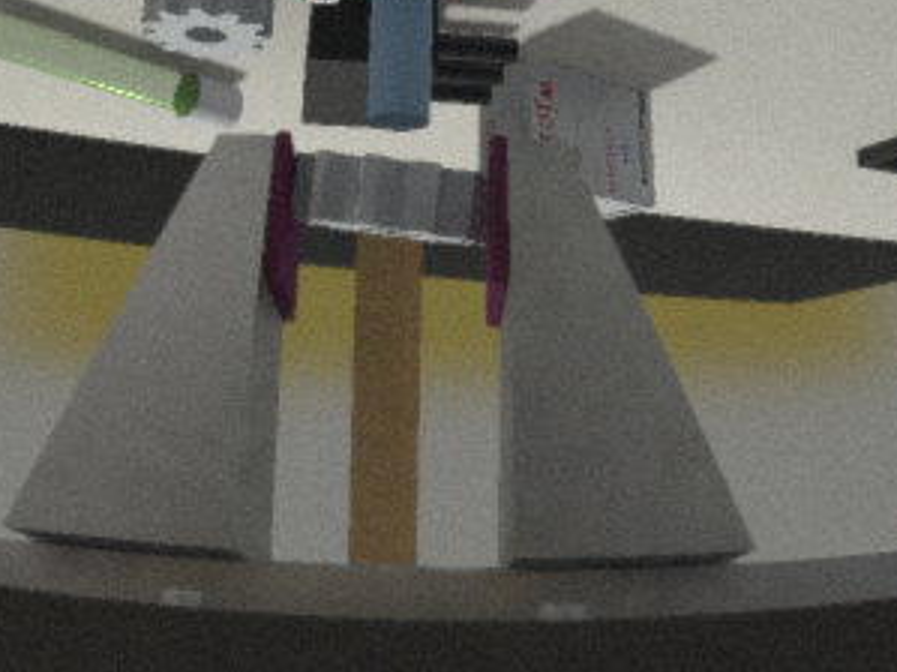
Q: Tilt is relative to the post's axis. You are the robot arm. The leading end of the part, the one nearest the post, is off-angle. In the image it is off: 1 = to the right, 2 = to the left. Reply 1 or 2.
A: 1
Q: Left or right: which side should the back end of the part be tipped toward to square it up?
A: Right
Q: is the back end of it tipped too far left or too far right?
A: left
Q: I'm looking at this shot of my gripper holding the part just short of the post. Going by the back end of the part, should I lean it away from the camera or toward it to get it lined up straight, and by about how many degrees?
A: Toward the camera, 9°
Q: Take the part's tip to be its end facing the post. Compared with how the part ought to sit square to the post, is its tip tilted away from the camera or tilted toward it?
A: Toward it
